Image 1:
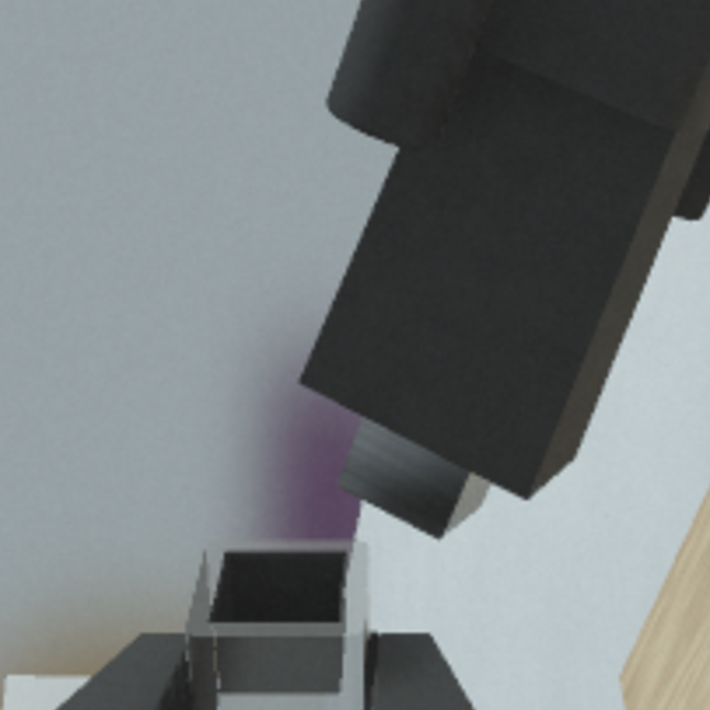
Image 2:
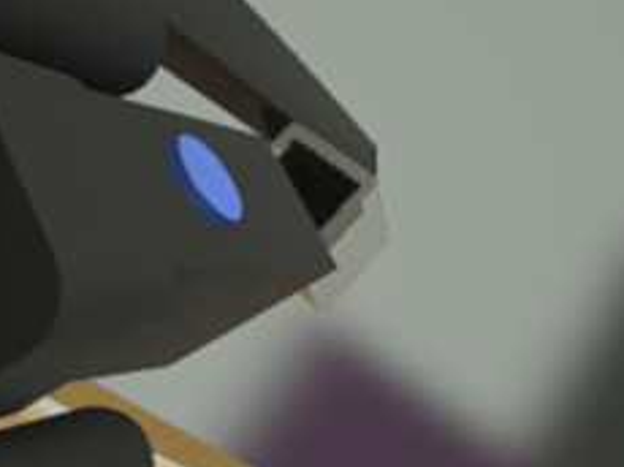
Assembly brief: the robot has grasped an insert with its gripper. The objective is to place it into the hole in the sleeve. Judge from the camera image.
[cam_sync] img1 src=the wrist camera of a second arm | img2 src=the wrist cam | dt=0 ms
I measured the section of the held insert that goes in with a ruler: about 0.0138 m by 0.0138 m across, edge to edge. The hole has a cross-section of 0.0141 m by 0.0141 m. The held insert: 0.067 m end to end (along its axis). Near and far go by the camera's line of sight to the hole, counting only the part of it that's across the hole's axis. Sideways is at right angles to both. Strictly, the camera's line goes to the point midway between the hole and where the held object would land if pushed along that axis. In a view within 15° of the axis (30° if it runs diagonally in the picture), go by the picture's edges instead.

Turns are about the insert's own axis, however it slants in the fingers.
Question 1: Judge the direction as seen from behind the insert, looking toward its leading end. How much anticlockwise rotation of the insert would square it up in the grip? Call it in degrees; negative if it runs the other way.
-31

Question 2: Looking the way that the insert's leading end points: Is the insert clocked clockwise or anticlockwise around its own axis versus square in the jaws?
Anticlockwise

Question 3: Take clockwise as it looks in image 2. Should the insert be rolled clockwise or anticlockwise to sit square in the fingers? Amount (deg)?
31 deg clockwise

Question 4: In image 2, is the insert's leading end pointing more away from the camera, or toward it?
Away

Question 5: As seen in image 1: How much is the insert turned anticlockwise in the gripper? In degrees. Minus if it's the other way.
31
